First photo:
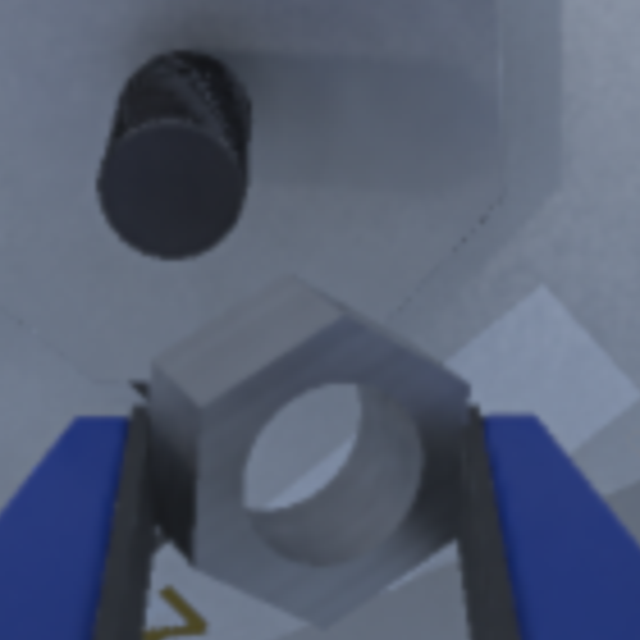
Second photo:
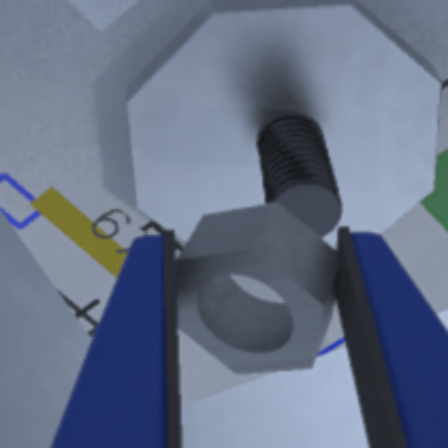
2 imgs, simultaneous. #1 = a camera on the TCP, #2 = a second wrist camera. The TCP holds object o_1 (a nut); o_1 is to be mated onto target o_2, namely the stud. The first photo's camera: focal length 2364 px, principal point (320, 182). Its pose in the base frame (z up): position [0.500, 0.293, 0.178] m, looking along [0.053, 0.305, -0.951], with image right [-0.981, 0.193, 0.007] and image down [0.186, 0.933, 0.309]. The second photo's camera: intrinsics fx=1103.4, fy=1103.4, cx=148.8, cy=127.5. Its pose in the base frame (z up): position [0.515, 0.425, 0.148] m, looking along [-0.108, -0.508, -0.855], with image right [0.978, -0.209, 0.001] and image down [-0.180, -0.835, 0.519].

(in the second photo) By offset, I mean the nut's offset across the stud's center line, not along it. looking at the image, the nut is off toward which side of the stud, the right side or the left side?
the left side
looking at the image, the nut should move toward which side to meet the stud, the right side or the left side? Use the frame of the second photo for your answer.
the right side
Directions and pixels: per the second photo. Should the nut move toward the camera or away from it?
away
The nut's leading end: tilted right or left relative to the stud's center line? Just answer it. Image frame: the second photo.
Right
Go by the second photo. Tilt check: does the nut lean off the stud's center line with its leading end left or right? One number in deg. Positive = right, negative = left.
+23
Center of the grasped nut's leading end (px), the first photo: (276, 423)
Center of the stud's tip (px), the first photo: (171, 192)
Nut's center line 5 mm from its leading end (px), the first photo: (309, 453)
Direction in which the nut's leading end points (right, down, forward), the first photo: [-0.39, -0.24, 0.89]
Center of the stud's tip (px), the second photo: (305, 214)
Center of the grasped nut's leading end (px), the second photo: (268, 265)
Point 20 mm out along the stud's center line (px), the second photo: (326, 316)
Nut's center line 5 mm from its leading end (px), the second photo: (254, 293)
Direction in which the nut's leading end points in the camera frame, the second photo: [0.38, -0.52, 0.76]
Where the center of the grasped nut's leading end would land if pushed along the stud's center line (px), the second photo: (253, 166)
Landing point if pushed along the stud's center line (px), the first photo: (279, 300)
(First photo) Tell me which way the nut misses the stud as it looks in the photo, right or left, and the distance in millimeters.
Right, 7.7 millimeters
